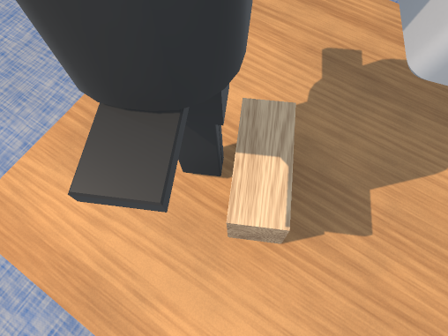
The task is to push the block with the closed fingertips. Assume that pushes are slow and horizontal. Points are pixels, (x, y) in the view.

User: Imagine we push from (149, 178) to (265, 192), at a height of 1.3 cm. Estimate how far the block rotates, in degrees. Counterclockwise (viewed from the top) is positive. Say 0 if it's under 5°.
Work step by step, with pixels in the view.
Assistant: In the view, it goes mostly right.
The center of mass is at (261, 170).
The push's line passes below the center of mass.
Pushing right, below the center of mass, turns it counterclockwise.
Answer: 37
